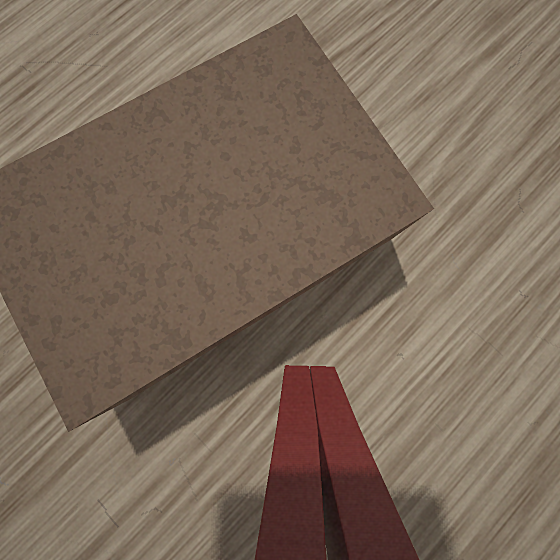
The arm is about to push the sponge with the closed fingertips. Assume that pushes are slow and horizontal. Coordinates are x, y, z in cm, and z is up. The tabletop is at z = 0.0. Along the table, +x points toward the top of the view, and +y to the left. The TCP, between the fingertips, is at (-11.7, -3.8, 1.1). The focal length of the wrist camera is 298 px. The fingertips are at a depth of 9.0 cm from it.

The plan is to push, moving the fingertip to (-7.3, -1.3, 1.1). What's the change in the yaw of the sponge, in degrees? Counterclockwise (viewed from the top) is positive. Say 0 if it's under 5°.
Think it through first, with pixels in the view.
The push goes from (308, 387) to (228, 246).
In the view, it goes mostly up.
The center of mass is at (207, 220). Projected to the push's height, it's at (210, 224).
The push's line passes through the center of mass.
Pushing up, through the center of mass, slides it with almost no turn.
Answer: 0
